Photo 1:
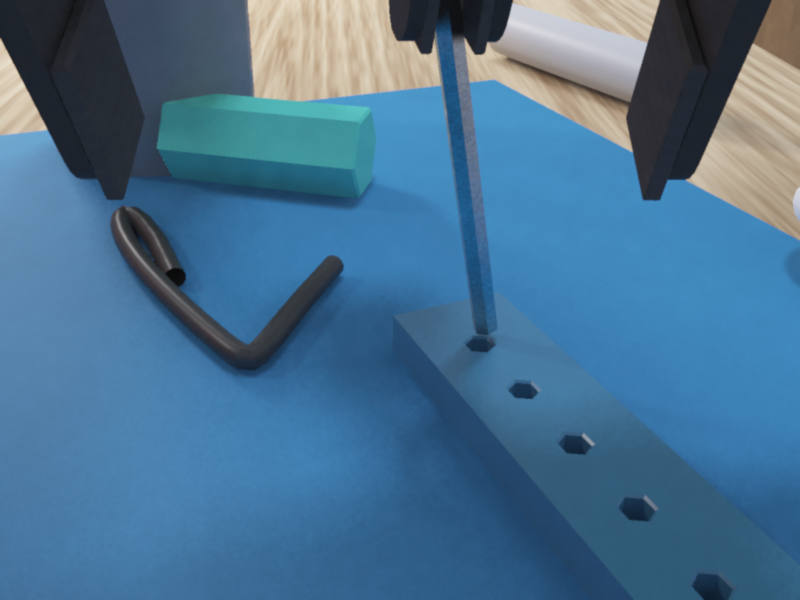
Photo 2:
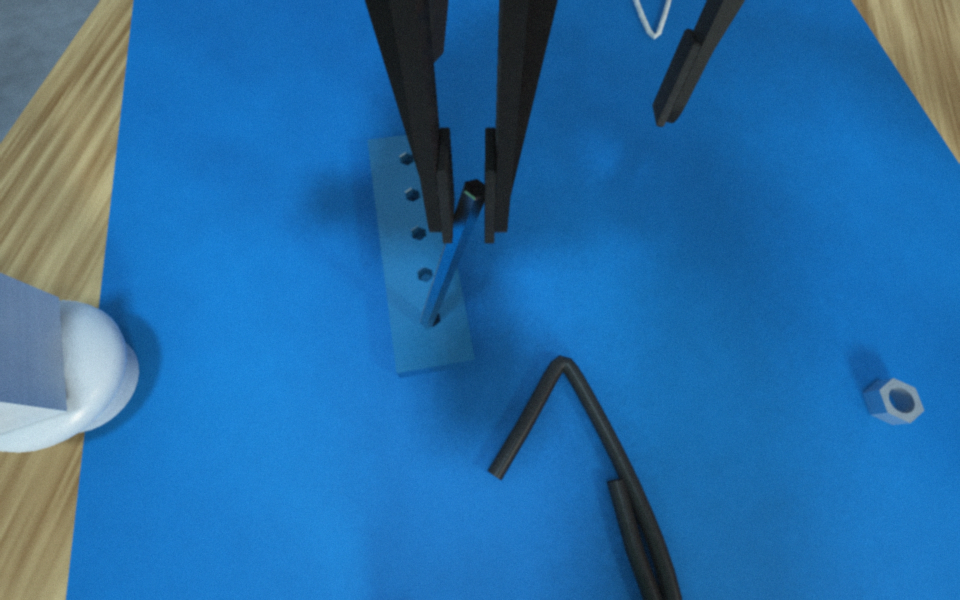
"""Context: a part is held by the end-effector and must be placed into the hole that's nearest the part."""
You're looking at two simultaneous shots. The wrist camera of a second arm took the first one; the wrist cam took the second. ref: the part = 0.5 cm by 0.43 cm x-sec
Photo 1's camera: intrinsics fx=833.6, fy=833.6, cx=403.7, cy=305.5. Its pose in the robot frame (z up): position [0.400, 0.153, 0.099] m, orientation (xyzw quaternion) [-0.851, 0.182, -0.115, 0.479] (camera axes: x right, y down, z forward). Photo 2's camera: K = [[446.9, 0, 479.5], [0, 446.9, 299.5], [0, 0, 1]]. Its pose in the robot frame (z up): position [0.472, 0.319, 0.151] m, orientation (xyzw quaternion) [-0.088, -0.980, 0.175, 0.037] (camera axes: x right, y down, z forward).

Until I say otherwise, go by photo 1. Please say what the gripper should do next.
Tilt the part's rear end 9.3° right and 6.8° away from the camera, pivoting on its lower end. Twist it 15.8° counterclockwise, as seen from its rear end. Move the part 1 mm left and 2 mm toward the camera. Then slide it straight in.
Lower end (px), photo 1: [485, 328]
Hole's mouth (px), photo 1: [479, 343]
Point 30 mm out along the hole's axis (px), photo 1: [491, 204]
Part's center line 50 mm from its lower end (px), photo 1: [455, 90]
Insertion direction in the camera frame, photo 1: [-0.02, 0.86, 0.51]
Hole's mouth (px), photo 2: [432, 318]
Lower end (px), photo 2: [426, 321]
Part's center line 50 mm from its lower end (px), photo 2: [454, 245]
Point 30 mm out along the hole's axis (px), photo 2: [425, 283]
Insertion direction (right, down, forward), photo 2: [-0.04, 0.35, 0.94]
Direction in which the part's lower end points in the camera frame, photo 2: [-0.23, 0.39, 0.89]
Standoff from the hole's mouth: 2 mm
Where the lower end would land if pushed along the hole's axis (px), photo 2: [427, 323]
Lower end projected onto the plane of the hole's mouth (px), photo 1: [484, 338]

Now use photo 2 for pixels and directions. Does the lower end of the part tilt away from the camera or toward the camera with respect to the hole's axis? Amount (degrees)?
Toward, 0.2°
